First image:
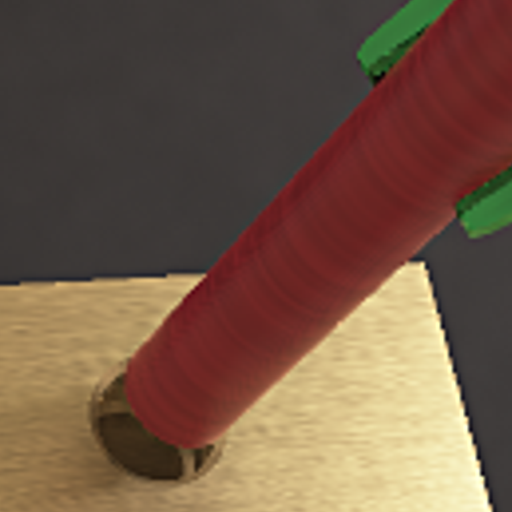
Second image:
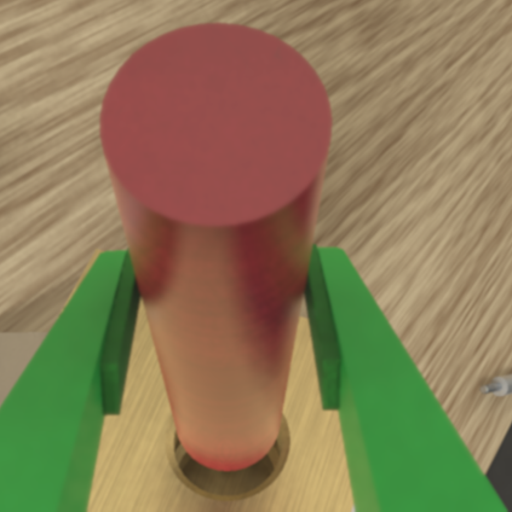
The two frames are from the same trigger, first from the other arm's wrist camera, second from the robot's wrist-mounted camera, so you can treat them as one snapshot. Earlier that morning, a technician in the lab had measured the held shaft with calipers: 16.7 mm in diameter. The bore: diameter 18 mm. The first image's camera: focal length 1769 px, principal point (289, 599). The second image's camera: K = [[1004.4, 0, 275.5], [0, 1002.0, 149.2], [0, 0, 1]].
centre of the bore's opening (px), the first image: (159, 419)
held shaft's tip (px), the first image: (178, 394)
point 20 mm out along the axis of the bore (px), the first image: (198, 360)
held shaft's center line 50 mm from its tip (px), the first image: (370, 198)
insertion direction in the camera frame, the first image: [-0.33, 0.31, 0.89]
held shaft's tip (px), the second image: (228, 416)
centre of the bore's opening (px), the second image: (227, 439)
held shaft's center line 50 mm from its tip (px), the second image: (224, 319)
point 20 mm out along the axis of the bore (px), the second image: (230, 384)
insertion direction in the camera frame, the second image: [-0.06, 0.63, 0.77]
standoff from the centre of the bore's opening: 9.1 mm
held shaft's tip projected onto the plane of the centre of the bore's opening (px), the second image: (226, 439)
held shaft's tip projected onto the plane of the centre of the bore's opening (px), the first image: (160, 420)

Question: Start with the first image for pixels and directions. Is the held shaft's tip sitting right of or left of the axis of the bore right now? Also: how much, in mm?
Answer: right, 0.2 mm

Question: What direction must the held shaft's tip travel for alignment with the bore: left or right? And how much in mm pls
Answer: left, 0.2 mm

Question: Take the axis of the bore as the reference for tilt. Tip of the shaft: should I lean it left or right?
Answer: Right.

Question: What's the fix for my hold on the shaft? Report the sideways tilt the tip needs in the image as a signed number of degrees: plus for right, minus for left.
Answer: 11°

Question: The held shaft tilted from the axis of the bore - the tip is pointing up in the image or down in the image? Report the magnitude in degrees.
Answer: down, 5 degrees

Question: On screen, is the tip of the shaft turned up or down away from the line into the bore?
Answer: down

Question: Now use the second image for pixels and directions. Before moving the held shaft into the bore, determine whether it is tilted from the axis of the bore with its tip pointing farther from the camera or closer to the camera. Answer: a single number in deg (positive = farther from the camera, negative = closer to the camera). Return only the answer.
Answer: 12

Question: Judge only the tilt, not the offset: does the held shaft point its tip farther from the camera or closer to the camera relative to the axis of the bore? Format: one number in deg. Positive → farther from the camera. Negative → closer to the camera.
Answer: 12

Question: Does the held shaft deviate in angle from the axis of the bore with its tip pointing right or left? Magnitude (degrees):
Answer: right, 1 degree
